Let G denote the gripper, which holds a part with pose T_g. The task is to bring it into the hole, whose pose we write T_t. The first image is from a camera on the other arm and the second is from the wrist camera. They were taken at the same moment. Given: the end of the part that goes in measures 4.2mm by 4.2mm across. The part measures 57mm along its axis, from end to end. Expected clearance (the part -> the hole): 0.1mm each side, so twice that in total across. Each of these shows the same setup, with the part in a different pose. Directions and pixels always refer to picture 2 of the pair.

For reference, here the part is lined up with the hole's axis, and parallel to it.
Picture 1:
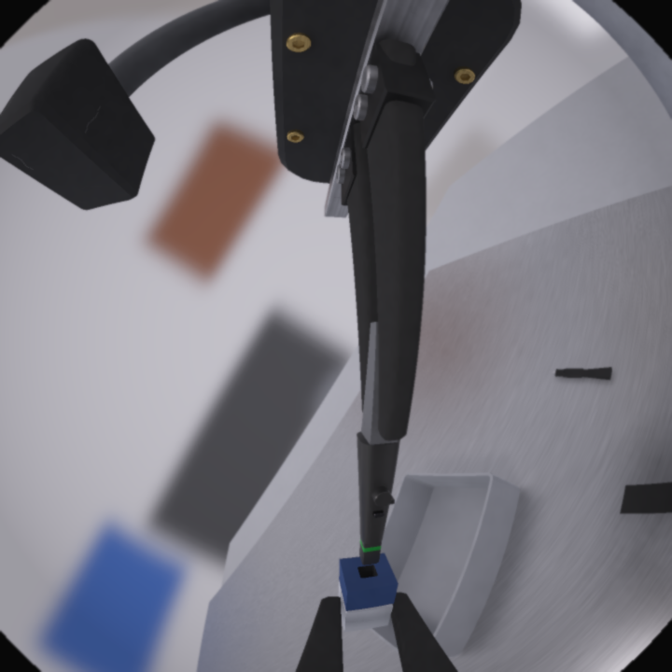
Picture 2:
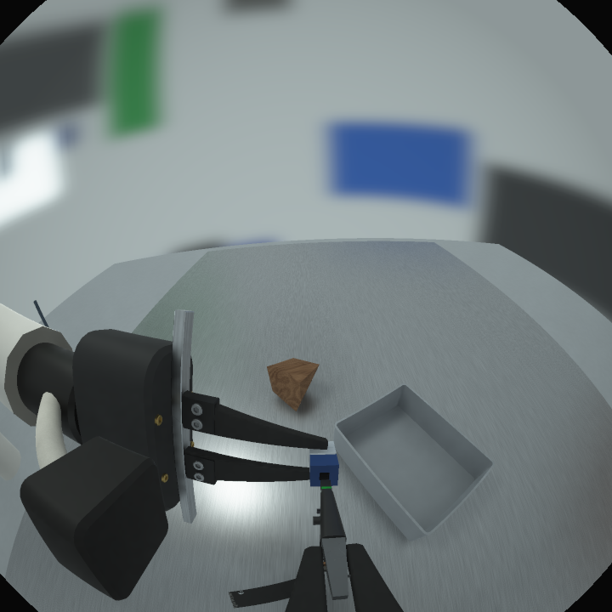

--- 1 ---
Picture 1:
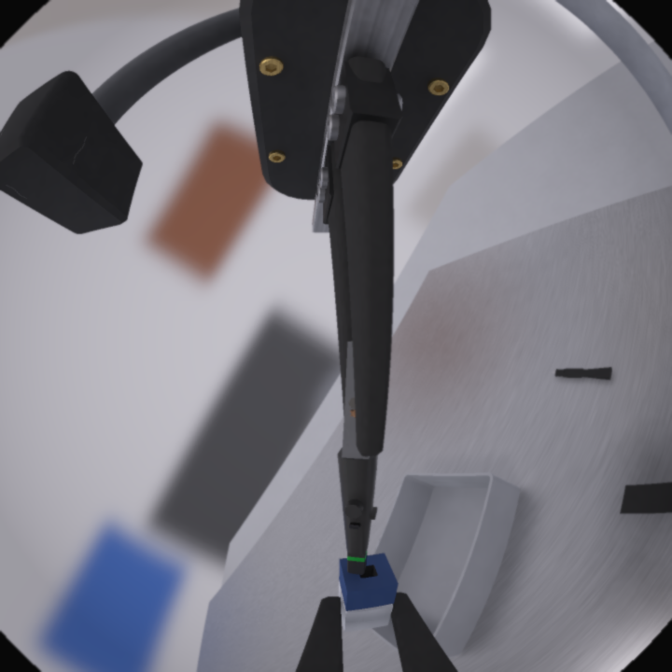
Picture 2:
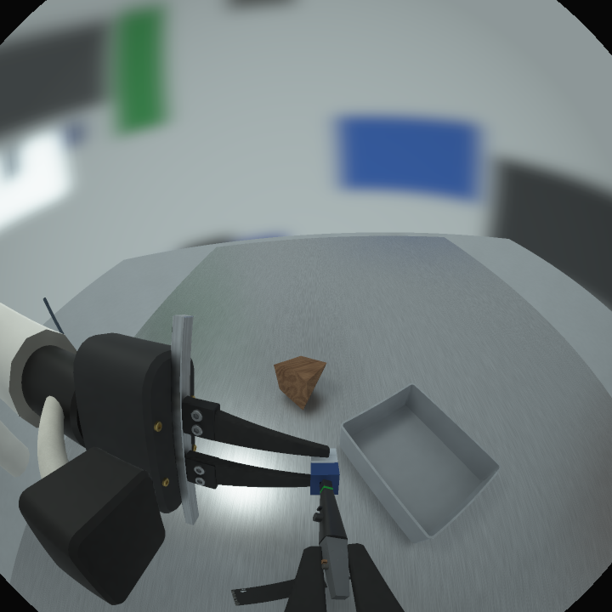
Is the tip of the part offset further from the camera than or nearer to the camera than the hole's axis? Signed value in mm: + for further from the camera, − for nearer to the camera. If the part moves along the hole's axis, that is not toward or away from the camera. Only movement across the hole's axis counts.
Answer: -2.7
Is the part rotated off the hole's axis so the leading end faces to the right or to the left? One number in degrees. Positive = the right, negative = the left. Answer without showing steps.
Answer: -2
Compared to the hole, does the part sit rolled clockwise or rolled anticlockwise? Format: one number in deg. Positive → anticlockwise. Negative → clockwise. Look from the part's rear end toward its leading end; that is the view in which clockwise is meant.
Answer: -22
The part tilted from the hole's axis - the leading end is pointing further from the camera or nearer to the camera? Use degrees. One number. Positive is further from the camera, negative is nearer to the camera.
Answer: 1
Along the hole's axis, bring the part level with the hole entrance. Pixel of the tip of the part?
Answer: (325, 480)
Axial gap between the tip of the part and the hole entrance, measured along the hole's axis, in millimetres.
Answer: 1.2 mm

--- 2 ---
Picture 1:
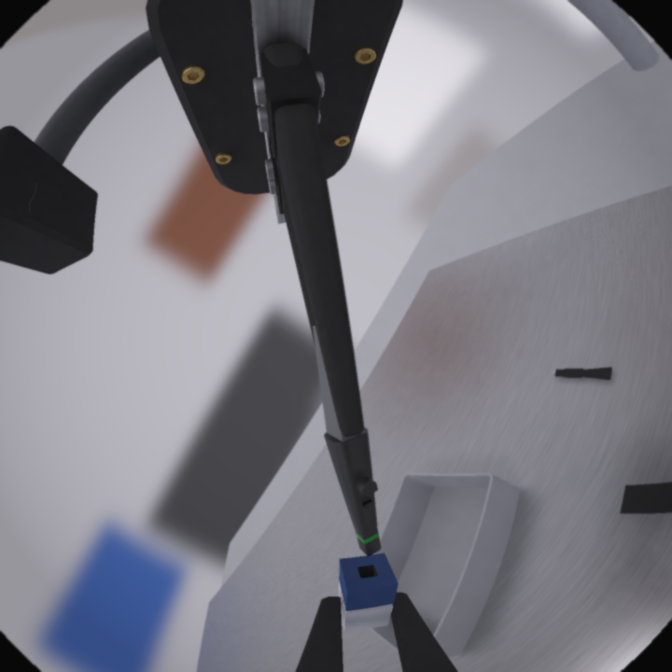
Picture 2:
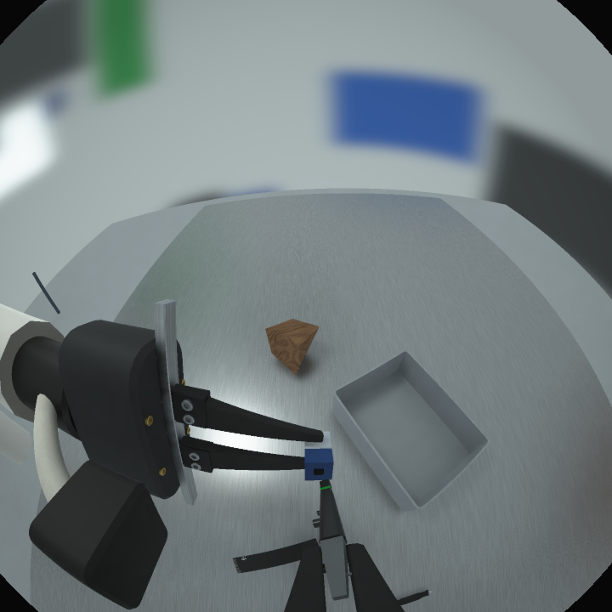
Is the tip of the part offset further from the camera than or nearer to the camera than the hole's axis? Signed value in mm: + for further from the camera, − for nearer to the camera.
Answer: 1.3
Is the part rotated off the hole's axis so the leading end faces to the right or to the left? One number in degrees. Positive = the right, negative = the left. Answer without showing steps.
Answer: -1
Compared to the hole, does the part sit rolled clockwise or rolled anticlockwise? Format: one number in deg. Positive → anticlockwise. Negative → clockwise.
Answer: 18
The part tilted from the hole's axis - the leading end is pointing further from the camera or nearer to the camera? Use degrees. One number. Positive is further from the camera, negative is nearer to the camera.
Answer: 12
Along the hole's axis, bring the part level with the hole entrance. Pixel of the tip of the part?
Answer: (324, 473)
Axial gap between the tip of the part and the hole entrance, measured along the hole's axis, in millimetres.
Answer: 5.7 mm

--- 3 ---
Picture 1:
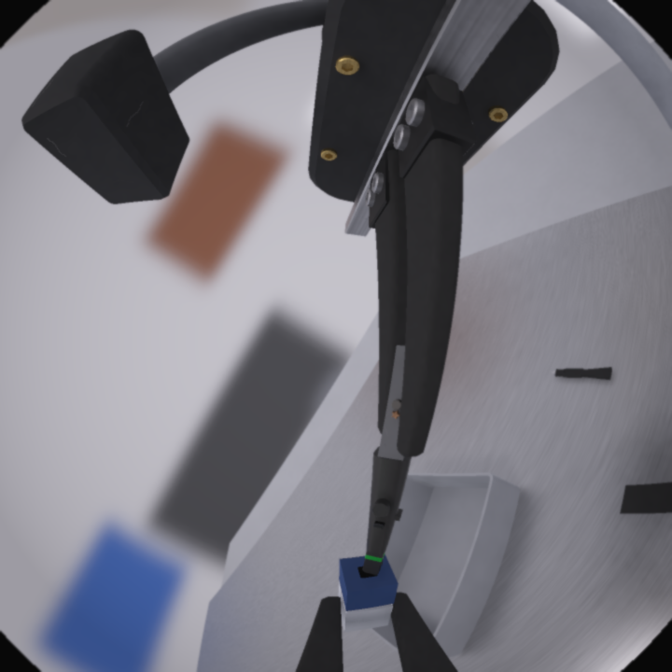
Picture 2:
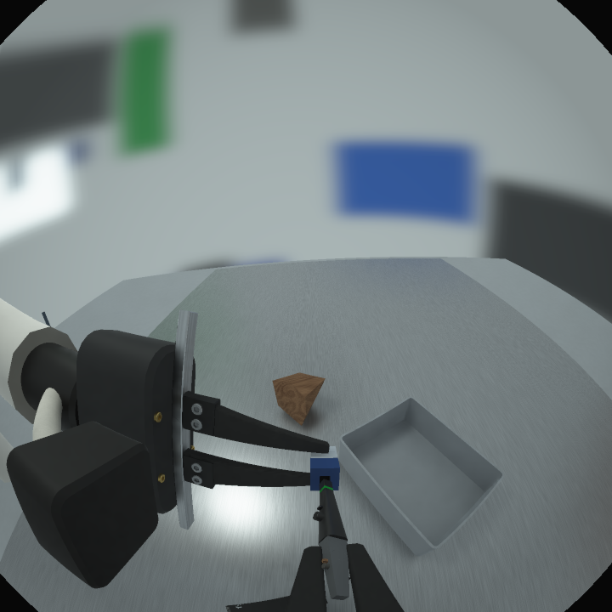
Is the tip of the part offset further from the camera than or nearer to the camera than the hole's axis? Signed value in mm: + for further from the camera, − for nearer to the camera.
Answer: 1.2
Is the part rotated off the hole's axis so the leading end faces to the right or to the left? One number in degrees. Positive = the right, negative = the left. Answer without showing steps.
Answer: -1
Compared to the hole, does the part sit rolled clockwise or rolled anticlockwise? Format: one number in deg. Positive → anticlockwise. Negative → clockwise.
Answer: -30
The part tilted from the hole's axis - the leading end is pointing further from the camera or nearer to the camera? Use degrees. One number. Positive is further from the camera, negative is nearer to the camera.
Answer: -5
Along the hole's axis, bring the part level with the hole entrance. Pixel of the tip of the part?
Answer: (325, 482)
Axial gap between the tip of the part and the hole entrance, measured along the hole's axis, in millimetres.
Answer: 0.3 mm

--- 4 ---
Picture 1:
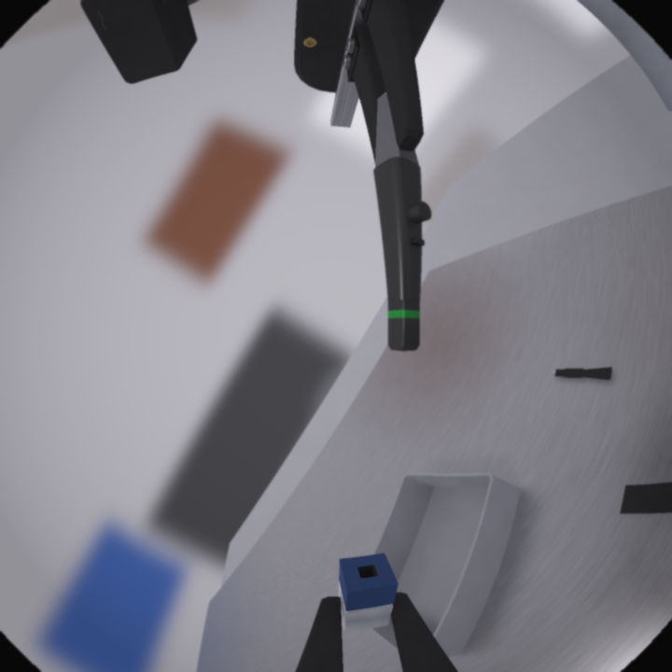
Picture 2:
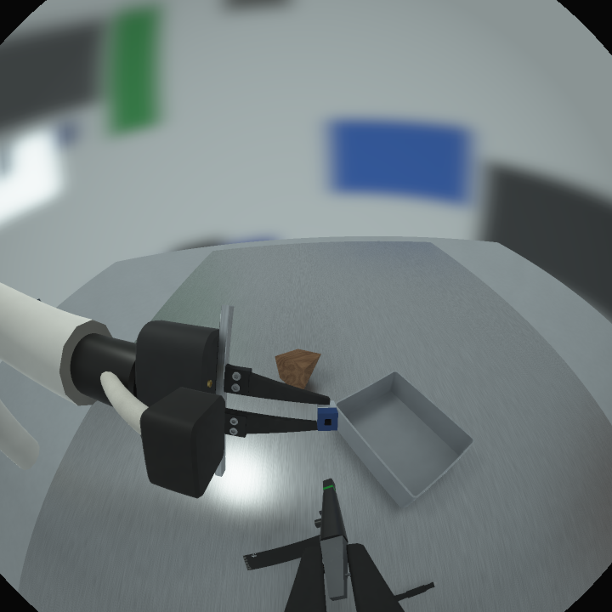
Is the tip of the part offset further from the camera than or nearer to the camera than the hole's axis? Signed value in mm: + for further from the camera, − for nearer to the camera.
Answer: 1.9
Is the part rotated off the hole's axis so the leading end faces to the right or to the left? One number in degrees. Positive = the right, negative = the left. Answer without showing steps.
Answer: 2
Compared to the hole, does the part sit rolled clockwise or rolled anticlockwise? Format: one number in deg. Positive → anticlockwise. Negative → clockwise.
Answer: 23
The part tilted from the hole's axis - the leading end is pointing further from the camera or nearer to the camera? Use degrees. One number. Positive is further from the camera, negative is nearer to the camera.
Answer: 0
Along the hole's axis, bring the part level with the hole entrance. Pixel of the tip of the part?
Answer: (320, 426)
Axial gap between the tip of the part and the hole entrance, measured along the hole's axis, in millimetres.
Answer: 56.9 mm

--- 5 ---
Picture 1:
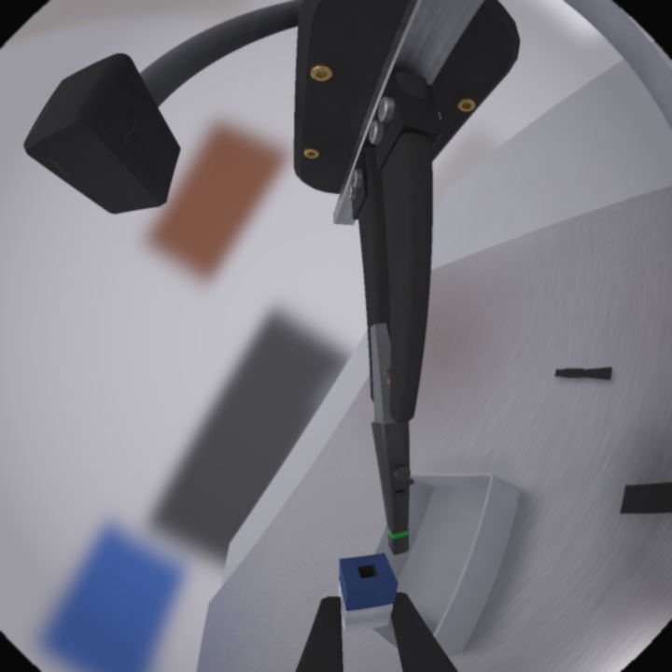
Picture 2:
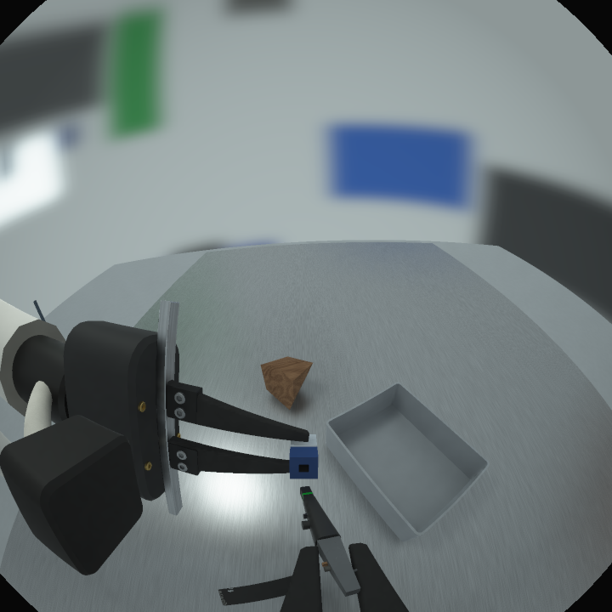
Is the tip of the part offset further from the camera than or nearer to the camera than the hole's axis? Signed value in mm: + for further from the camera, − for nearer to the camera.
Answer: 7.7
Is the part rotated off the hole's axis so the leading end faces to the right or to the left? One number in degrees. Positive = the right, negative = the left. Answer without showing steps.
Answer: -12
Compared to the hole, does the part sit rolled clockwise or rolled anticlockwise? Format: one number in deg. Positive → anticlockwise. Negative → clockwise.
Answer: 0
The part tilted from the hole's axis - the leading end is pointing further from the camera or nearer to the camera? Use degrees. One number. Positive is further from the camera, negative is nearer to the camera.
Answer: 4
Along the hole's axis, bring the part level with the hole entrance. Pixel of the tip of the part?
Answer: (304, 481)
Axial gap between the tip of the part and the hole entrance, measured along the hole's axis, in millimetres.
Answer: 6.1 mm
